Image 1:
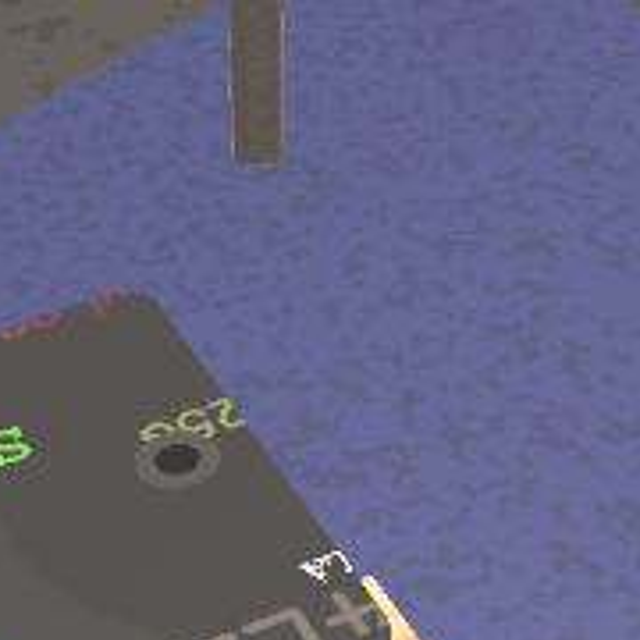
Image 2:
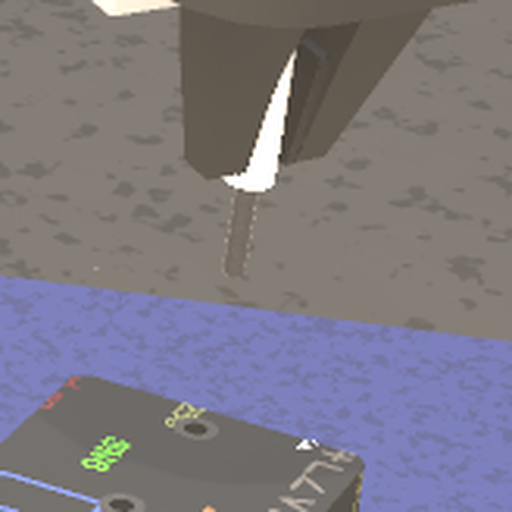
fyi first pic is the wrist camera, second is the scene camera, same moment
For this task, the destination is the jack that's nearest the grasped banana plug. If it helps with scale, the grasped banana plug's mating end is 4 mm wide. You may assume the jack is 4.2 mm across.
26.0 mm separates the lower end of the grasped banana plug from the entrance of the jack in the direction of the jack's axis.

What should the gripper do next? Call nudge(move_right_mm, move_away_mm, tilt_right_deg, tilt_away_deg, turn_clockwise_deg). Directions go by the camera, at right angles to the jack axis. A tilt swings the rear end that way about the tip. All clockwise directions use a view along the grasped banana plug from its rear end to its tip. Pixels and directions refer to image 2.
nudge(-3.3, -9.6, -2, -2, 0)
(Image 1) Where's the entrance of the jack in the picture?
(177, 459)
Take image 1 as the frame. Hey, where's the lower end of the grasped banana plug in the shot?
(257, 157)
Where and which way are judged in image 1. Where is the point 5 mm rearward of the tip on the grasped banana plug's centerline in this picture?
(256, 95)
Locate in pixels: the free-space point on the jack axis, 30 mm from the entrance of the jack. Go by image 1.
(133, 148)
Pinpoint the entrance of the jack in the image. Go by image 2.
(196, 428)
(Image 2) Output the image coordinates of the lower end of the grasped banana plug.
(233, 274)
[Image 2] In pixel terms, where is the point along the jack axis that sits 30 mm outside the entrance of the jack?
(213, 275)
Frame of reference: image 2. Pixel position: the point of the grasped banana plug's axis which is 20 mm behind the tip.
(250, 168)
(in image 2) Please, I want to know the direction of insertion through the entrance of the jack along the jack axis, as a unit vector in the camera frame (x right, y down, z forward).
[-0.08, 0.87, 0.48]
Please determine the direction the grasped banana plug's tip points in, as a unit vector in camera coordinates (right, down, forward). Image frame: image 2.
[-0.12, 0.88, 0.45]
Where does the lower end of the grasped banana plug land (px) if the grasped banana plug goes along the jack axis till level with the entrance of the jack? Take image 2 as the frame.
(217, 405)
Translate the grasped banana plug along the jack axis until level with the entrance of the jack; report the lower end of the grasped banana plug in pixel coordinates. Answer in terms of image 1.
(277, 421)
